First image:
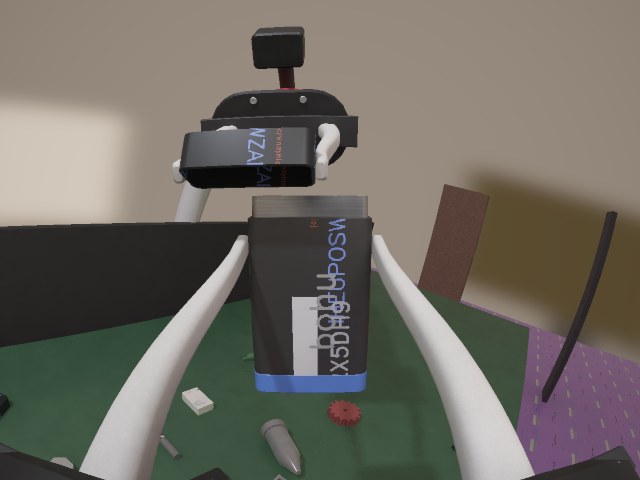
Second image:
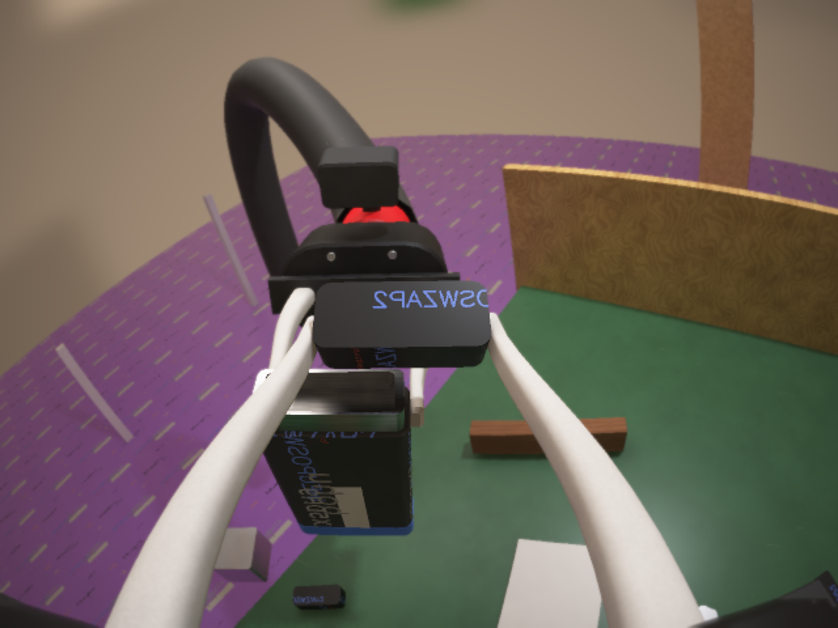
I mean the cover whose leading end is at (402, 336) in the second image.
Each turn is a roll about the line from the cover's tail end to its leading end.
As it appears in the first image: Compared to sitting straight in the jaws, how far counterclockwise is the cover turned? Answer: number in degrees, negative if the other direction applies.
0
